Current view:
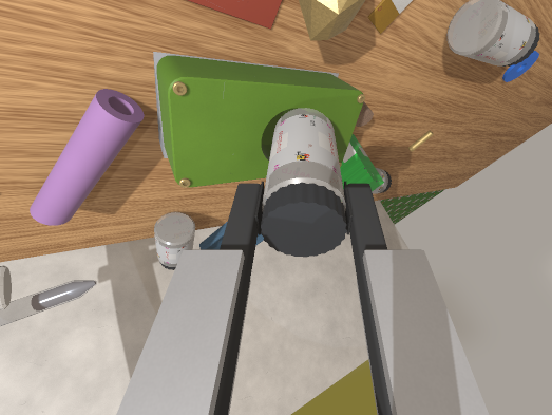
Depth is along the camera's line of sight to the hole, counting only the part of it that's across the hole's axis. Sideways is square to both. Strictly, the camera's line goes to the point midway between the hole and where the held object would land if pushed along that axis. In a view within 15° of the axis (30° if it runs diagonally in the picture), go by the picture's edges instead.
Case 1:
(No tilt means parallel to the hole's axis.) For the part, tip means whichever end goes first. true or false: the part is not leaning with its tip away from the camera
false
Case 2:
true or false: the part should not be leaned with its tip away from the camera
true
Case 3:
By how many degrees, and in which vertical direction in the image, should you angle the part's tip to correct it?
23° down
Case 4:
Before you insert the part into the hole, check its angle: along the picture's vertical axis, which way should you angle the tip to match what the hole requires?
Down
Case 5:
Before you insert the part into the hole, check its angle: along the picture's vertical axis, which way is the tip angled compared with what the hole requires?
Up
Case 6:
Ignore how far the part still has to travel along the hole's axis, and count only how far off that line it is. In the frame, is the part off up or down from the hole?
up
